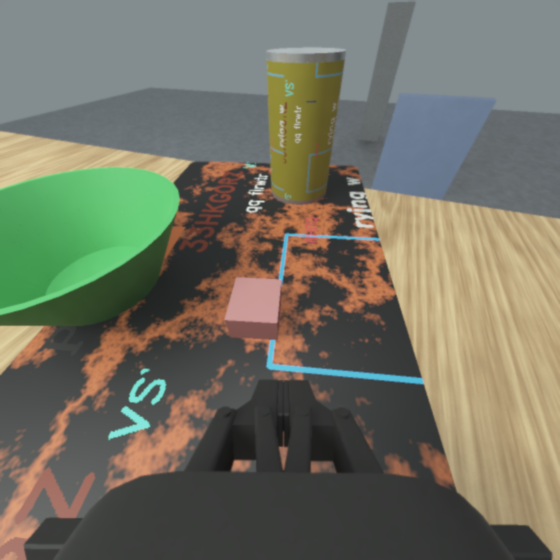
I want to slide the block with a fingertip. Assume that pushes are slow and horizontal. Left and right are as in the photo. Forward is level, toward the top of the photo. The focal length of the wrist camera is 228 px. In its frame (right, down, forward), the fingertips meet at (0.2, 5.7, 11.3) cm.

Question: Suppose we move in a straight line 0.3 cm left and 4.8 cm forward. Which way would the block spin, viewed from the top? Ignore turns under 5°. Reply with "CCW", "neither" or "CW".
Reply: CCW
